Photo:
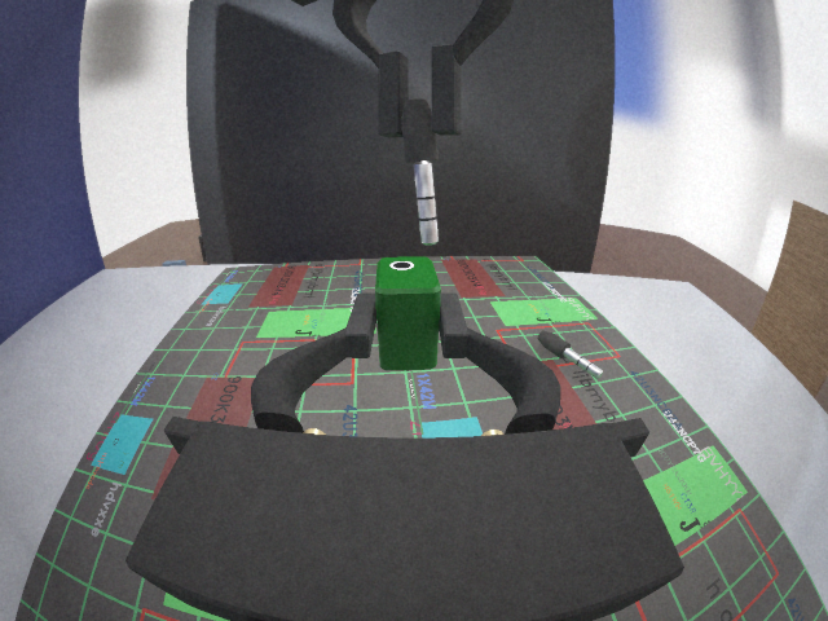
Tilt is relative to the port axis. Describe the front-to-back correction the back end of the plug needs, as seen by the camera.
Leaning toward the camera

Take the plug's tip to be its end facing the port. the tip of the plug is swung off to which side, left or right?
right

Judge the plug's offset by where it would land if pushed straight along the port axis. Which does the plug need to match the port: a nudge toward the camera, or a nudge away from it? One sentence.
It needs a nudge away from the camera.

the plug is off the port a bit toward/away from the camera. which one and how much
toward, 5 mm

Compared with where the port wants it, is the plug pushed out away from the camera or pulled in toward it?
Pulled in

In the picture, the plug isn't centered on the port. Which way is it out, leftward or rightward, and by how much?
Rightward, 10 mm
